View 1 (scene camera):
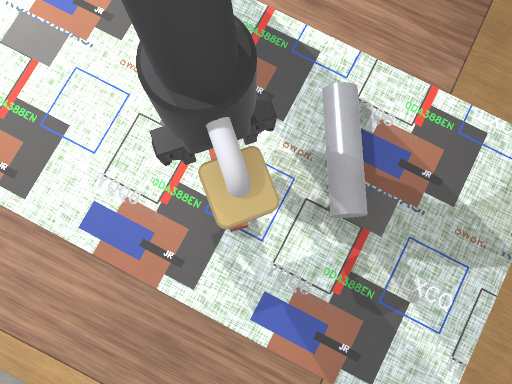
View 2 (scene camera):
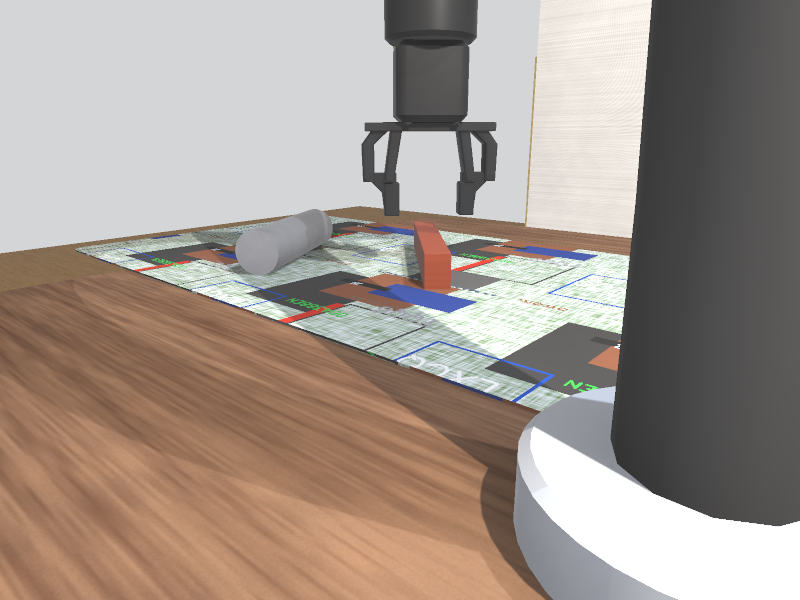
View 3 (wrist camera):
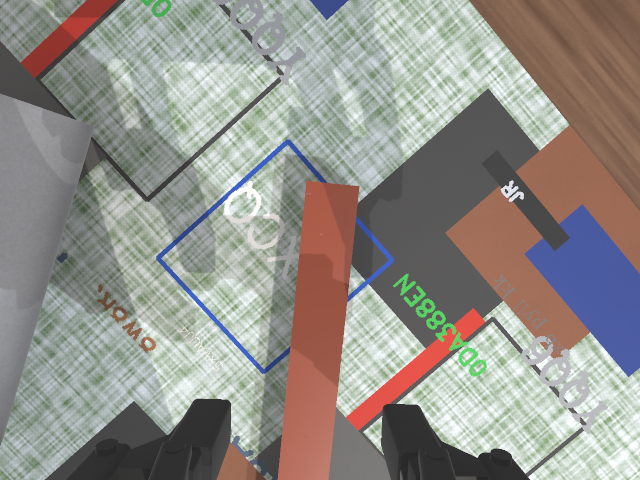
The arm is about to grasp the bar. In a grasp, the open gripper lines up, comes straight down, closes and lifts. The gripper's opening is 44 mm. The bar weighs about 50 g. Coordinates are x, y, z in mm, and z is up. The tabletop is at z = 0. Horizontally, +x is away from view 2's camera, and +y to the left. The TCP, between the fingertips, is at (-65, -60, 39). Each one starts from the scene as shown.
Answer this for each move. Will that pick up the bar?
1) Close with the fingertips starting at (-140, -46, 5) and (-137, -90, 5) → Yes.
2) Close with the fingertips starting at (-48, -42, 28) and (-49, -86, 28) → No.
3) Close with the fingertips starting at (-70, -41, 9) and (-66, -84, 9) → Yes.
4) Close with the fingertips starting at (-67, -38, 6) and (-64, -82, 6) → Yes.
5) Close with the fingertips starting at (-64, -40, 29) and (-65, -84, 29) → No.
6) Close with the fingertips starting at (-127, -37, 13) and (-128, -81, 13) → Yes.
